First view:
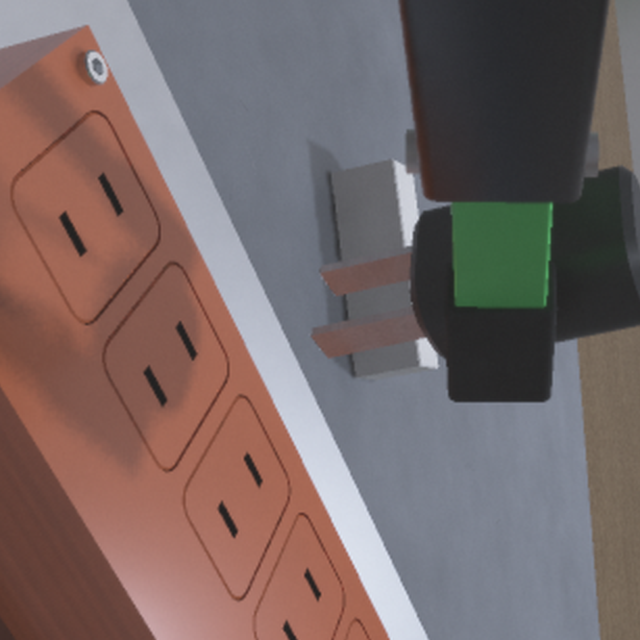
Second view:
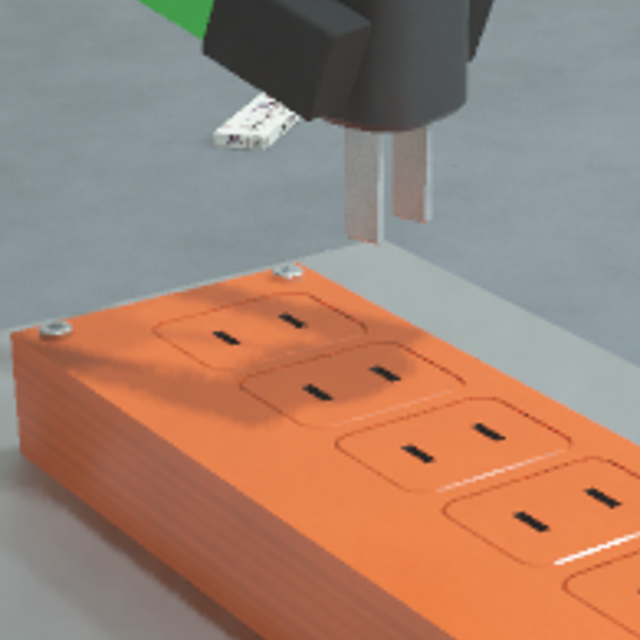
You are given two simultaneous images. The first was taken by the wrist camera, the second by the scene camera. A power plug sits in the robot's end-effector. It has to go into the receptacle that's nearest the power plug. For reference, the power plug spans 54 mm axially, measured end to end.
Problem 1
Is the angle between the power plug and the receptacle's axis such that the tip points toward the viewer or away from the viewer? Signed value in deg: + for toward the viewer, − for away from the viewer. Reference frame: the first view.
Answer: +1
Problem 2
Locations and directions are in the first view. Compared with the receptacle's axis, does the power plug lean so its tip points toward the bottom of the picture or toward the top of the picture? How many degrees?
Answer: Down, 1°
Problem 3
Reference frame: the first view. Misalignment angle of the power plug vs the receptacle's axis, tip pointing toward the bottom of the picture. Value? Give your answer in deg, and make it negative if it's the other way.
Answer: +1
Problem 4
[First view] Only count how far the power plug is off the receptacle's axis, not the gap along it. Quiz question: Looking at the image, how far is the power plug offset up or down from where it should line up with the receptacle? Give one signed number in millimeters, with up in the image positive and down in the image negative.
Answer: +3.3 mm
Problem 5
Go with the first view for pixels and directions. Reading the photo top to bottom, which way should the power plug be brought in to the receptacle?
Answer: Toward the bottom
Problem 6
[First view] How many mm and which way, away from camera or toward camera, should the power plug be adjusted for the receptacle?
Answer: 6.5 mm toward the camera.
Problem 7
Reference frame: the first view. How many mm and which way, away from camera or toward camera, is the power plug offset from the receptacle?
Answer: 6.5 mm away from the camera.
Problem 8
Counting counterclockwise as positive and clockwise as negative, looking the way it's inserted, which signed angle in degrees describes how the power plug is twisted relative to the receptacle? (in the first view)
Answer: 21°
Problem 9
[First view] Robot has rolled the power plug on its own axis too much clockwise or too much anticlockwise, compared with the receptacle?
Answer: anticlockwise
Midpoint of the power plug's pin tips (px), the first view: (322,312)
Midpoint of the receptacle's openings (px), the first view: (171,363)
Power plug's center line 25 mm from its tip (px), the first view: (468,280)
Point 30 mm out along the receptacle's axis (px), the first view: (342,329)
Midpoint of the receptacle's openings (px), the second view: (351,383)
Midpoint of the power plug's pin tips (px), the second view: (388,229)
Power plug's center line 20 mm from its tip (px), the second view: (388,105)
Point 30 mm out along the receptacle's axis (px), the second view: (346,203)
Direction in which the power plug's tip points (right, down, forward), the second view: [-0.04, 0.93, 0.37]
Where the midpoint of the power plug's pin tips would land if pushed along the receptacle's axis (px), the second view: (390,372)
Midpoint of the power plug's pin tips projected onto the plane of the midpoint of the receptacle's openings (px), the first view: (189,338)
